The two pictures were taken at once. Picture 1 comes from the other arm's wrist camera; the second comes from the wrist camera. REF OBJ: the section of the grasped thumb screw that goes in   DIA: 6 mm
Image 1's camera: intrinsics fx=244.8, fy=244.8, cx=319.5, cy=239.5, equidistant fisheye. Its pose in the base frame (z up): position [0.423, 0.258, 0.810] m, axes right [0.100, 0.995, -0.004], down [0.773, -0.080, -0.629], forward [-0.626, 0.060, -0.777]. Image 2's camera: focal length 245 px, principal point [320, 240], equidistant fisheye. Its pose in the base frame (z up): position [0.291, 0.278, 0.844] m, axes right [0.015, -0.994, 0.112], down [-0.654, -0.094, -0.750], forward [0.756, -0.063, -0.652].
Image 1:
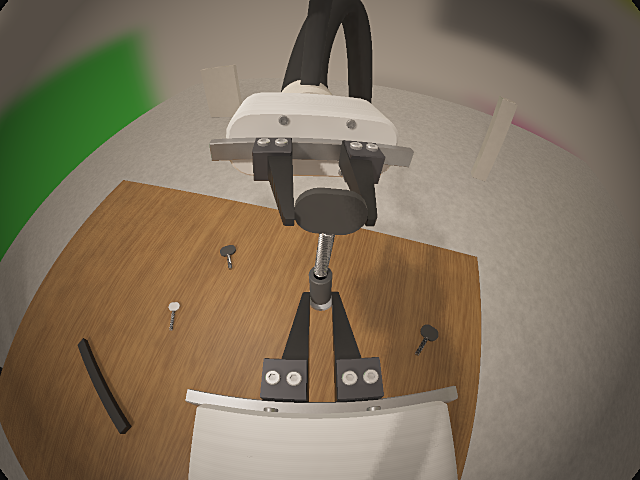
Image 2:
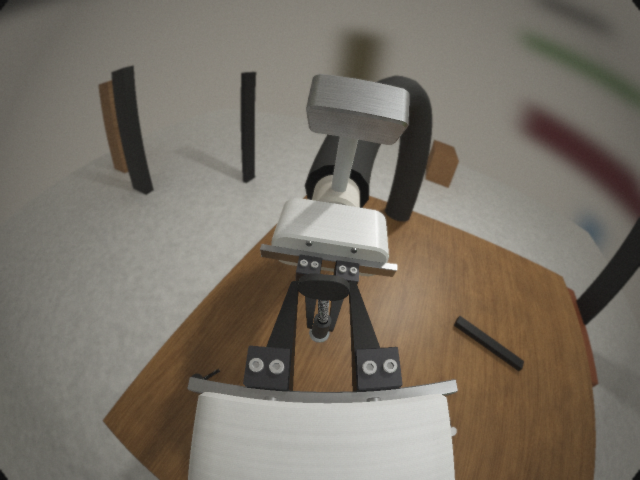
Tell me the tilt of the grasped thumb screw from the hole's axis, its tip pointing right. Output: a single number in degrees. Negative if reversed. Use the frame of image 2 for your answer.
6

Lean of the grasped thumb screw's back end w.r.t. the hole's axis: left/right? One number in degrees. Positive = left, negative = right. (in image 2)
6

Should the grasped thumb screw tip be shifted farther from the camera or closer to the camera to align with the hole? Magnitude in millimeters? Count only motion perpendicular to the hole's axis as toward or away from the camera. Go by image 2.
0.0 mm

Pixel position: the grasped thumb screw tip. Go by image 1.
[320, 271]

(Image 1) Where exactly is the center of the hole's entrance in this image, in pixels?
[320, 274]

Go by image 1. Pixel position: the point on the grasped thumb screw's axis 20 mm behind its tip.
[326, 240]

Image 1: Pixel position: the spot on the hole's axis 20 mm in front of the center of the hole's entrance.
[320, 243]

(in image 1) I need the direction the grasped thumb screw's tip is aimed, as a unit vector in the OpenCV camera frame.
[-0.10, 0.69, 0.71]

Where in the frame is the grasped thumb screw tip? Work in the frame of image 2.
[323, 318]

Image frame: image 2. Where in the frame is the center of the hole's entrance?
[322, 319]

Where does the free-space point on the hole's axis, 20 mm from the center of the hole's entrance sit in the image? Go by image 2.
[327, 304]

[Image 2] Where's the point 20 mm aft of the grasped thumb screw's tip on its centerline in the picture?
[323, 302]

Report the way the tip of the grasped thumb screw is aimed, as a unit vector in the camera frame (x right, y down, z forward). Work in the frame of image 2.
[0.00, 0.70, 0.71]

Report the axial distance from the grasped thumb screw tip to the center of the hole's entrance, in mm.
1.6

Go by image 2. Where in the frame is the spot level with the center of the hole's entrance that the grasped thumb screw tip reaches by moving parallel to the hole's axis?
[322, 319]

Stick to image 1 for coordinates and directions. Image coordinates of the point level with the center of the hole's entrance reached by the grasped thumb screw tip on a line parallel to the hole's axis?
[320, 274]

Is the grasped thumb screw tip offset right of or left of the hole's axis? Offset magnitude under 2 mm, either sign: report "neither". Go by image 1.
neither

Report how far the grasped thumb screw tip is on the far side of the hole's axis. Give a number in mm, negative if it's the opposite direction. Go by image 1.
0.0

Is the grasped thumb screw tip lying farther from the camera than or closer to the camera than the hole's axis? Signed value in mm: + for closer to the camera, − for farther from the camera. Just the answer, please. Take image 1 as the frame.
0.0
